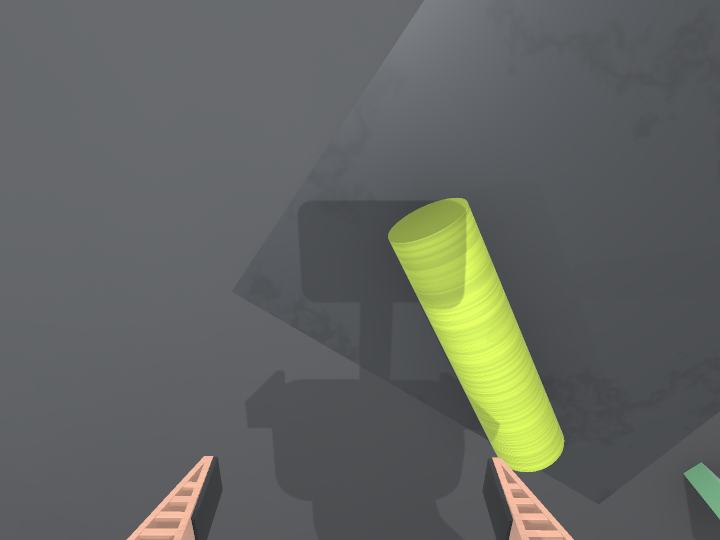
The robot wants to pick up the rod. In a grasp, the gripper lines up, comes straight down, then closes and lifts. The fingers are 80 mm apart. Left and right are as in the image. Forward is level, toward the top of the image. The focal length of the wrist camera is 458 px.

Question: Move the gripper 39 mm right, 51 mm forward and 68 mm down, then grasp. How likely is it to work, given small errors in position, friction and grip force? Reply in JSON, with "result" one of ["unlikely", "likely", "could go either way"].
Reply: {"result": "unlikely"}

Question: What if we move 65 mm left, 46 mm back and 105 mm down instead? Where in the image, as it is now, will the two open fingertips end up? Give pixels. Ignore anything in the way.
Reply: [165, 379] and [310, 380]

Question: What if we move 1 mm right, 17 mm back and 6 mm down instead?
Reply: [233, 494] and [475, 496]

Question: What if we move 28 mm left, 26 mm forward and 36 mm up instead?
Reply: [22, 522] and [407, 524]
